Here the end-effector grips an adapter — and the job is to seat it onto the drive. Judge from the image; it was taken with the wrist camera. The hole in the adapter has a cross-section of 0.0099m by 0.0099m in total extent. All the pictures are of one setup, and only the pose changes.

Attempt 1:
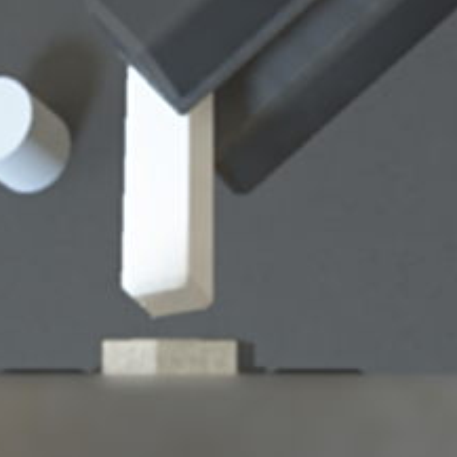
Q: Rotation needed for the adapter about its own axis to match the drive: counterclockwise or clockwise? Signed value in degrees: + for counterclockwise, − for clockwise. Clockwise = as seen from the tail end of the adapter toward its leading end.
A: 6

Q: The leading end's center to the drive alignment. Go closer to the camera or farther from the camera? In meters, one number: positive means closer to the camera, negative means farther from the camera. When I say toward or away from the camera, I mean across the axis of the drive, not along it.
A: -0.0008

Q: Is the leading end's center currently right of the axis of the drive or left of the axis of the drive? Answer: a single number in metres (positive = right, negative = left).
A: 0.0016

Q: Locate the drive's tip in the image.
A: (168, 302)

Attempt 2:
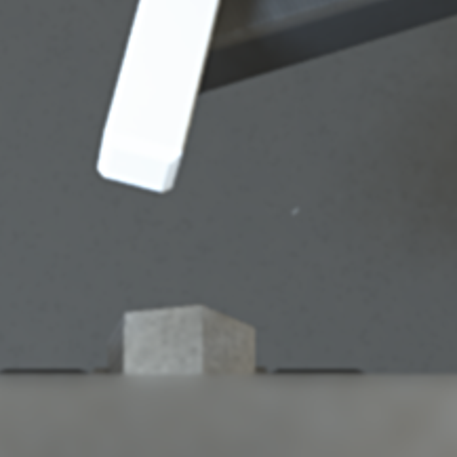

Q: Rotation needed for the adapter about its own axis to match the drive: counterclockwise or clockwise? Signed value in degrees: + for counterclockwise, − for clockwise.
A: 7

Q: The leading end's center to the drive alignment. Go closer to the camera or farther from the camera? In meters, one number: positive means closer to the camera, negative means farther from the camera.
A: 0.0185

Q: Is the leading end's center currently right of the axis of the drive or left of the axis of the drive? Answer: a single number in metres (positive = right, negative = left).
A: 0.0103

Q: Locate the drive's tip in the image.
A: (137, 169)

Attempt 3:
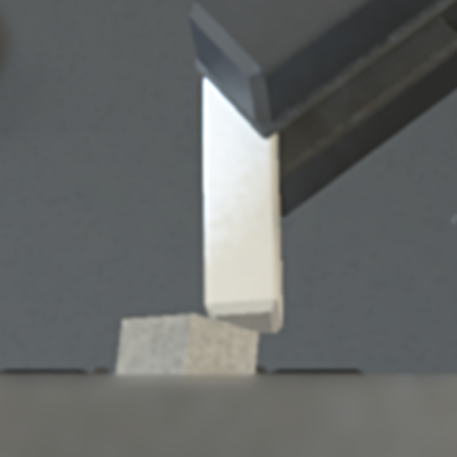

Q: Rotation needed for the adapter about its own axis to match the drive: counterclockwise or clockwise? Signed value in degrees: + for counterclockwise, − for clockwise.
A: 9

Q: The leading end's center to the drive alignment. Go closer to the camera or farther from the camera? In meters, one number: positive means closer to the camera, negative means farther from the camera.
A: -0.0006

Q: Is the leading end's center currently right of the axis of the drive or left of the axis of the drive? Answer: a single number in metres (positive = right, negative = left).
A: -0.0073

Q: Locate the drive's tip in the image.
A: (245, 323)

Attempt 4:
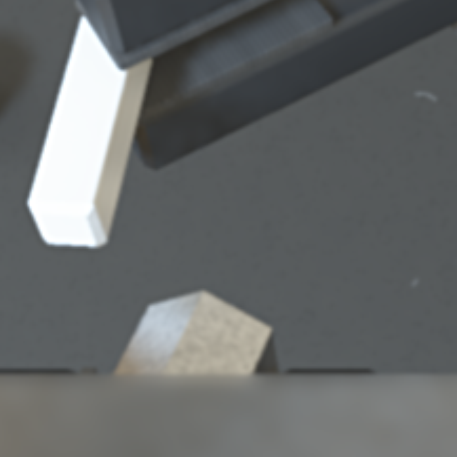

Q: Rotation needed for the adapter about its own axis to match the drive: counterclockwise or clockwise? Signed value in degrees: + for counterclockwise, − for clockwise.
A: -4

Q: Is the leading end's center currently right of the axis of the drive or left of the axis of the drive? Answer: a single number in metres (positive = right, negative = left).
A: 0.0237

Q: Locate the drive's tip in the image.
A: (66, 229)

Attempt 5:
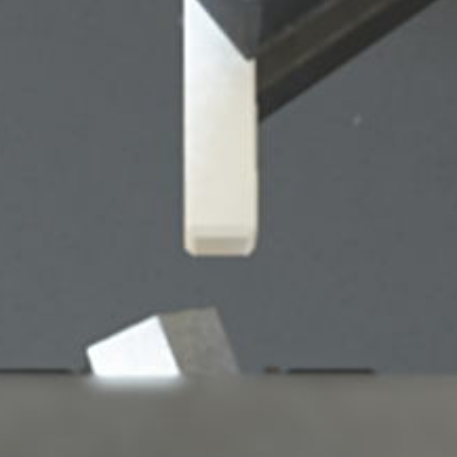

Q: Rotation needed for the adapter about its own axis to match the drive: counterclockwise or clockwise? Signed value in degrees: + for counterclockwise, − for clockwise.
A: 8

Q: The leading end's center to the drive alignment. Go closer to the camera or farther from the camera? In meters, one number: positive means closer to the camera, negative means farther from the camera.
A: -0.0012

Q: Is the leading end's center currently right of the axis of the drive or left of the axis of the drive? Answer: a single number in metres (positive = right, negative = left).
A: -0.0099

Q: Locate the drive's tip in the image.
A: (220, 246)

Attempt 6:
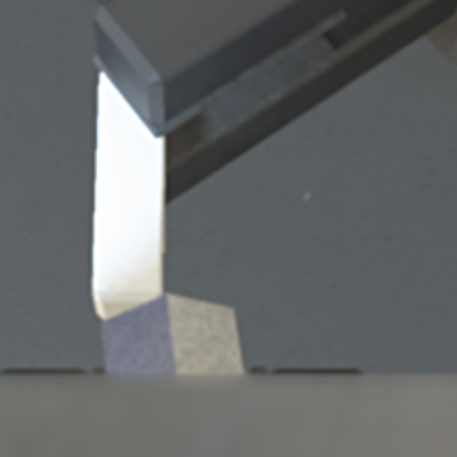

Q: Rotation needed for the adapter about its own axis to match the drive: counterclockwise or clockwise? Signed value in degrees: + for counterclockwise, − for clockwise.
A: 0

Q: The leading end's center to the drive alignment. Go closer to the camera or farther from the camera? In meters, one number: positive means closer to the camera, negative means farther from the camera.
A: -0.0085

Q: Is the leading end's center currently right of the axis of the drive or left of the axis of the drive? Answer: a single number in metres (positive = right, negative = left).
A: 0.0056

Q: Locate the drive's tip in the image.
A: (128, 311)

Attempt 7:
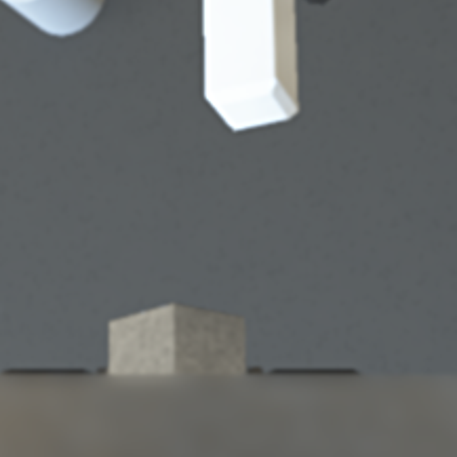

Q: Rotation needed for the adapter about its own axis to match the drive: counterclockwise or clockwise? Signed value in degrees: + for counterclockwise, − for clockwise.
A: 19

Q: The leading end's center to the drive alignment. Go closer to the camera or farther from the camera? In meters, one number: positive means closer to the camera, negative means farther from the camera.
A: 0.0134

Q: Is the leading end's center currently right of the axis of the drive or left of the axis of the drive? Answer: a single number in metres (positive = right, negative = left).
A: -0.0101

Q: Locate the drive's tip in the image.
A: (252, 111)

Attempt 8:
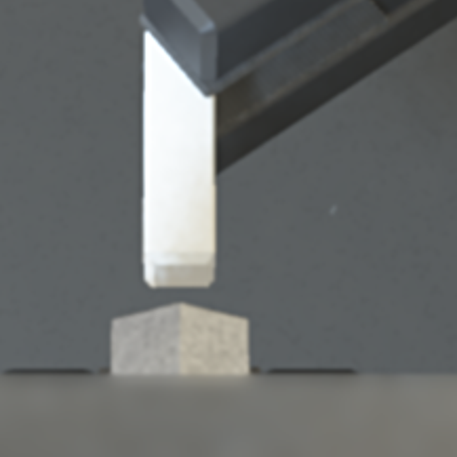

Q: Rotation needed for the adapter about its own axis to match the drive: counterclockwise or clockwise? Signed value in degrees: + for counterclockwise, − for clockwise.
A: 0

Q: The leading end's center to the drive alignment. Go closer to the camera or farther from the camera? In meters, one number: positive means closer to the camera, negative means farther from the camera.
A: 0.0000

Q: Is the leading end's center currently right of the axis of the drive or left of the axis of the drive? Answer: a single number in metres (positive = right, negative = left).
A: 0.0000

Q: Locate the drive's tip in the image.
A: (179, 275)
